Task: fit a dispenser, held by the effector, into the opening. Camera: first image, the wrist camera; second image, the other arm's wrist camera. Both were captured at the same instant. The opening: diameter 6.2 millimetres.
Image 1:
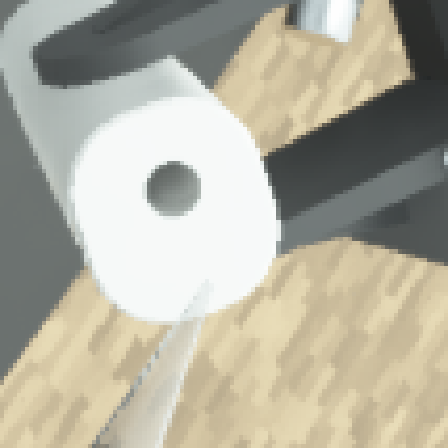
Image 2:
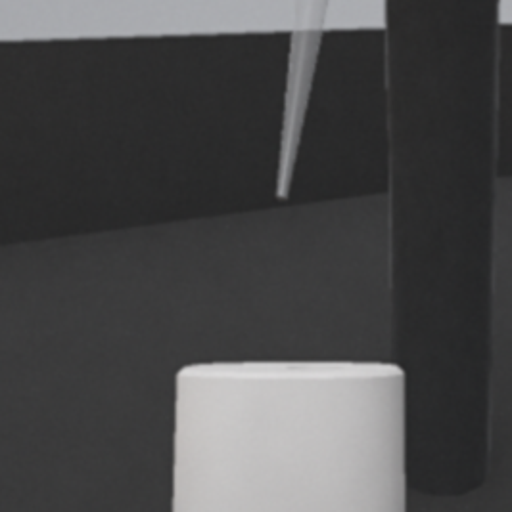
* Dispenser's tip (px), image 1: x=208, y=285
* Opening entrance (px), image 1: x=173, y=189
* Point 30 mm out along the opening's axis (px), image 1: x=238, y=278
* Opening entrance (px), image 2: x=315, y=367
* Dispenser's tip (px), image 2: x=281, y=198
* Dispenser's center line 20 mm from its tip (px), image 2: x=302, y=63
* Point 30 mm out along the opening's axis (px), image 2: x=316, y=99
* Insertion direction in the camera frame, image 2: [0.00, 0.99, -0.14]
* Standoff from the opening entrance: 18.8 mm
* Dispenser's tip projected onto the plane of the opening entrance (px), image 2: x=279, y=366
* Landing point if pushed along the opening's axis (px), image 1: x=170, y=229
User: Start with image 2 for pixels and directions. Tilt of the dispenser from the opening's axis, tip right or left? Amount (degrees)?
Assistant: Left, 6 degrees
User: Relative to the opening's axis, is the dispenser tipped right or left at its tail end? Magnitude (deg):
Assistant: Right, 6 degrees
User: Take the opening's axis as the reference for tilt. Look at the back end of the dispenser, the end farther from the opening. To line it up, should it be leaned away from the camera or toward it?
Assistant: Toward it
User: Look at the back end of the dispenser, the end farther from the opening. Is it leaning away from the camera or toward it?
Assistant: Away
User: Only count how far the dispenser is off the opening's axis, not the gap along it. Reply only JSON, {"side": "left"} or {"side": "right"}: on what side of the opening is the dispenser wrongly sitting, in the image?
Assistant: {"side": "left"}
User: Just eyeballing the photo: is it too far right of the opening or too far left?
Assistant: It's too far left.
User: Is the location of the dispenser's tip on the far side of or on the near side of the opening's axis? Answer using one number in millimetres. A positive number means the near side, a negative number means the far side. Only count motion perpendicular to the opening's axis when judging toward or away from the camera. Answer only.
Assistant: -1.8
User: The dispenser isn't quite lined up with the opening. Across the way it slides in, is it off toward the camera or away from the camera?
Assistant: away
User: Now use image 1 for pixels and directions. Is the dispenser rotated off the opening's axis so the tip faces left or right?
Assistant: Right
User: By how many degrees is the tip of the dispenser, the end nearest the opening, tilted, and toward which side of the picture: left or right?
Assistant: 22° to the right
